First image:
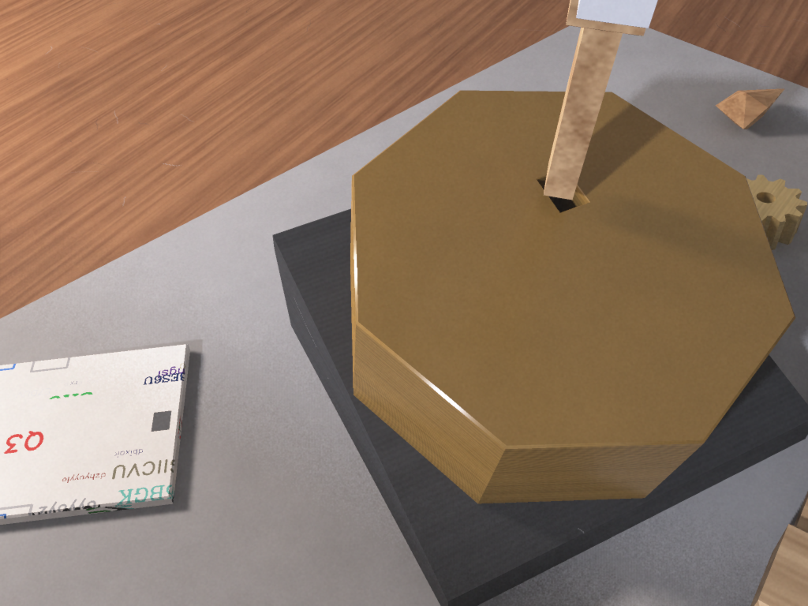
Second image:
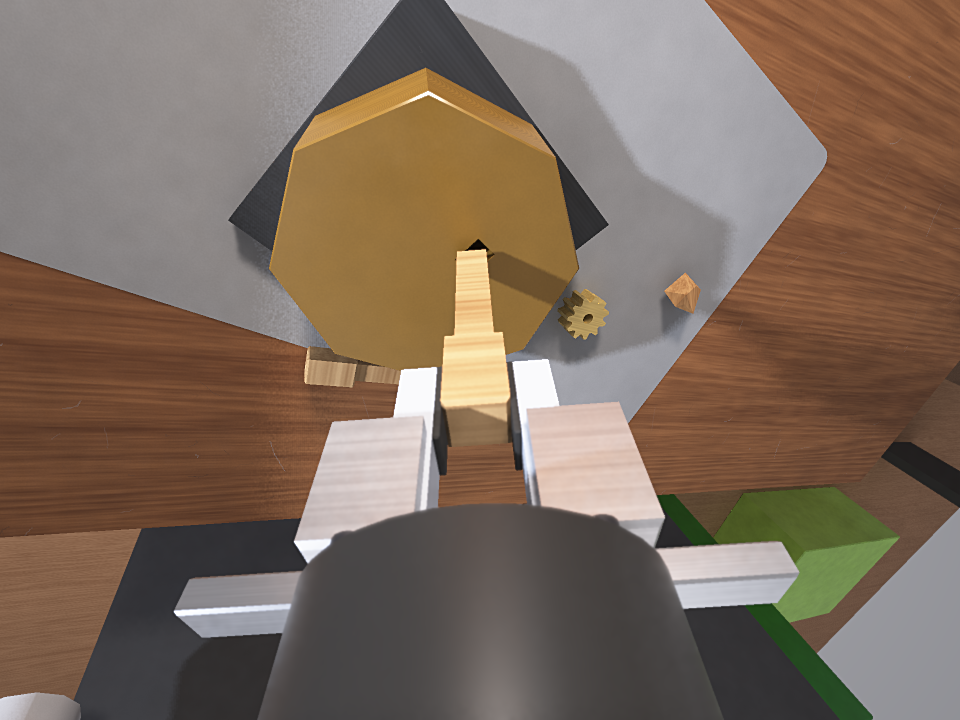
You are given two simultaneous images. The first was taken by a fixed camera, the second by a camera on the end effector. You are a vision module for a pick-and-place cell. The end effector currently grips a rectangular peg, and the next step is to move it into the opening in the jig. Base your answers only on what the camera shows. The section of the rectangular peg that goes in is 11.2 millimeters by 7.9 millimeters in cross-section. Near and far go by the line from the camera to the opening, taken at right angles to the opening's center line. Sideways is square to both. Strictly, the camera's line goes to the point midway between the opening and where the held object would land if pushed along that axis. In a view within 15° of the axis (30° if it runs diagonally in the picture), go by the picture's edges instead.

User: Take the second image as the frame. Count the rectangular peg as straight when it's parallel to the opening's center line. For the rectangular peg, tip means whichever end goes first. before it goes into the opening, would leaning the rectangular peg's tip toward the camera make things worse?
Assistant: no

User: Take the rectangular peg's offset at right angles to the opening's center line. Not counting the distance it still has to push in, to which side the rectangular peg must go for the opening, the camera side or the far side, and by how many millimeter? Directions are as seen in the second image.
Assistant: To the far side, 1.9 mm.

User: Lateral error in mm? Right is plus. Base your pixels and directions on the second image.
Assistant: -1.1 mm

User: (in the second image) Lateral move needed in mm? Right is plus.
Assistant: 1.1 mm

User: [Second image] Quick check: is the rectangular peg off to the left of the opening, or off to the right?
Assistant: It's off to the left.

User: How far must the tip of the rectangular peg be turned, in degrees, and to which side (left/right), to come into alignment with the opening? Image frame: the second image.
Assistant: 4 degrees, left

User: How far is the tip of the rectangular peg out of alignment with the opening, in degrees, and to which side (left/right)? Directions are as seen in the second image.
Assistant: 4 degrees, right

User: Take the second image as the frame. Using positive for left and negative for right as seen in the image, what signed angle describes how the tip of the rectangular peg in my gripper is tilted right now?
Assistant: -4°

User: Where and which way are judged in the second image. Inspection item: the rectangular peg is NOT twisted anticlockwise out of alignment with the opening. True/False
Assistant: True
